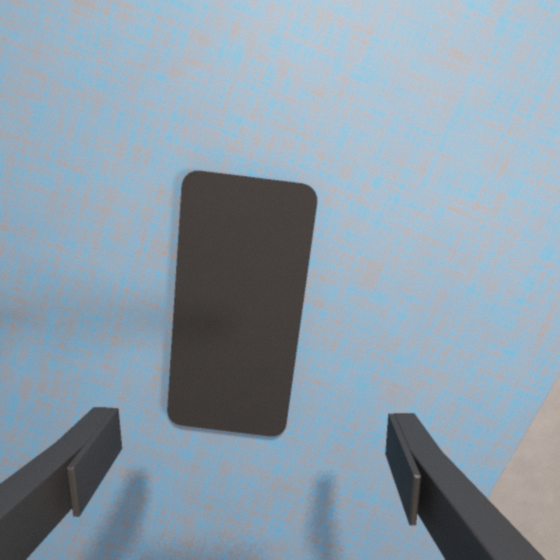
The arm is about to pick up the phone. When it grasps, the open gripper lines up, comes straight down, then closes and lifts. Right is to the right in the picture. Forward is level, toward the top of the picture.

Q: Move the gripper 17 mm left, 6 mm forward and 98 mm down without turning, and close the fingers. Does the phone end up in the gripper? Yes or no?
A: Yes

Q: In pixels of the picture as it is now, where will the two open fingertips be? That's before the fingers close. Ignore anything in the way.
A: [160, 312] and [313, 314]

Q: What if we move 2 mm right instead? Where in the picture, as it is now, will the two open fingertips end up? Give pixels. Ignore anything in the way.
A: [126, 428] and [391, 433]

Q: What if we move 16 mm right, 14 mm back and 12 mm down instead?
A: [183, 446] and [423, 451]
